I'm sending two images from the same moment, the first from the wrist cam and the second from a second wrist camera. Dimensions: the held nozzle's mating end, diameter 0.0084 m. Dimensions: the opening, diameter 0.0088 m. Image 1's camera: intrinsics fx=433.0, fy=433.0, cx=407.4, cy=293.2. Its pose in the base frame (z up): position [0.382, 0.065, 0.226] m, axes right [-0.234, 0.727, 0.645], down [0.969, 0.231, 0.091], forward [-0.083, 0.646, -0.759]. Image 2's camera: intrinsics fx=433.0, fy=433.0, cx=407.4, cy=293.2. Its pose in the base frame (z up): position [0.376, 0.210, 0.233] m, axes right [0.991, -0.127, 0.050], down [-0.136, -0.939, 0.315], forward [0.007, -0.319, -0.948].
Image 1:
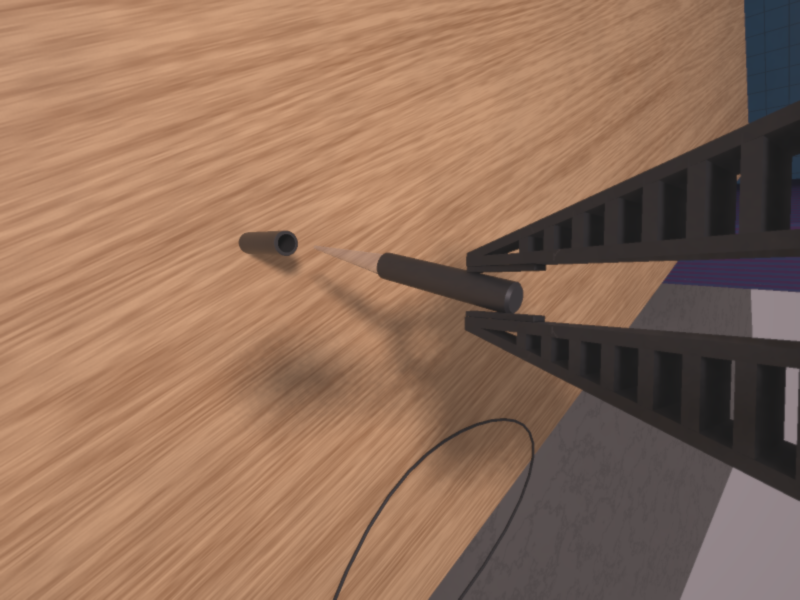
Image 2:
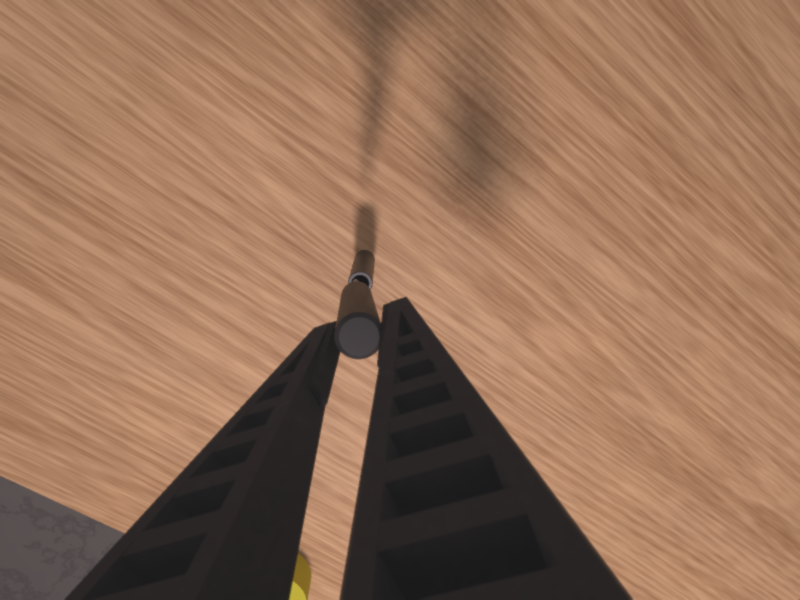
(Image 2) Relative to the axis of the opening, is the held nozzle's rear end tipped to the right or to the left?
Right
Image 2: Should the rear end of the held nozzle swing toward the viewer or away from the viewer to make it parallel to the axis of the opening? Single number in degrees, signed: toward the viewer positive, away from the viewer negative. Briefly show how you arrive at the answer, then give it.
If it were straight, the held nozzle would be seen about 17° from end-on
It's seen about 7° from end-on
Its rear end leans 17 - 7 = 10° toward the viewer, so its tip points away from the viewer
Answer: -10
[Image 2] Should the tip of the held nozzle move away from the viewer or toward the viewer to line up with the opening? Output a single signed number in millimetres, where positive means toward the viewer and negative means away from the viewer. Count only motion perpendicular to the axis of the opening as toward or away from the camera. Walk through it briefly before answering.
Image 2: tip at (355, 280), opening at (360, 283)
Image 1: tip at (315, 247), opening at (286, 243)
Let g be the gap along the axis, d the offset away from image 2's camera, and s the offset to the right in image 2
s ≈ -2.4 mm
In image 2 it looks -0.8 mm out along the axis: 0.3 g + 0.95 d + 0.02 s = -0.8
In image 1 it looks 12.5 mm out along the axis: 0.42 g - 0.72 d - 0.56 s = 12.5
Solving: g = 16.4 mm, d = -6.0 mm
Answer: -6.0
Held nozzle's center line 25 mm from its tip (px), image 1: (350, 256)
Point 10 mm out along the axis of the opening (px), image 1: (296, 243)
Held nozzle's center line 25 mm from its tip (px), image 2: (356, 288)
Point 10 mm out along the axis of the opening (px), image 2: (359, 289)
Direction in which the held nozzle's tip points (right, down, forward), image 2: [-0.13, -0.14, 0.98]
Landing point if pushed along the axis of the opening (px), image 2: (357, 270)
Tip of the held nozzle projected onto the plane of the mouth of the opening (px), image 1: (298, 247)
